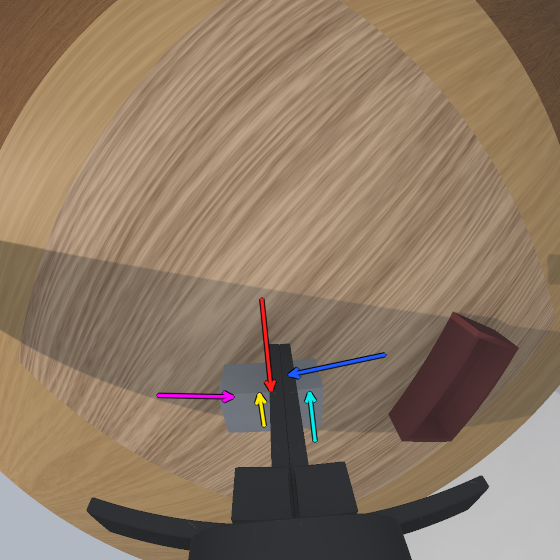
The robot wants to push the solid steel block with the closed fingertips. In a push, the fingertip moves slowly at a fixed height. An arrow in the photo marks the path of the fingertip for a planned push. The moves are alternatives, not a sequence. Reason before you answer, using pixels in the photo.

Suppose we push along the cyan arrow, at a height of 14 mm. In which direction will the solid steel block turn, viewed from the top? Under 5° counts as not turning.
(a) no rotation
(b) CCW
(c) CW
Center of mass: (272, 396)
Path: (315, 440) to (309, 393)
Looking along the push, its line passes 24 mm right of the center of mass.
Pushing on the right turns it counterclockwise.
Answer: b

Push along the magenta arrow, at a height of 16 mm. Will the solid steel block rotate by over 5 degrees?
Center of mass: (272, 396)
Path: (158, 395) to (232, 396)
Looking along the push, its line passes 2 mm left of the center of mass.
That leaves almost no lever to turn it.
Answer: No

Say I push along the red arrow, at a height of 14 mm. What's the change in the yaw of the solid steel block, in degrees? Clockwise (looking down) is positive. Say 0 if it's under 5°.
Center of mass: (272, 396)
Path: (261, 299) to (271, 389)
The line of the push goes through the center of mass.
That leaves almost no lever to turn it.
Answer: 0
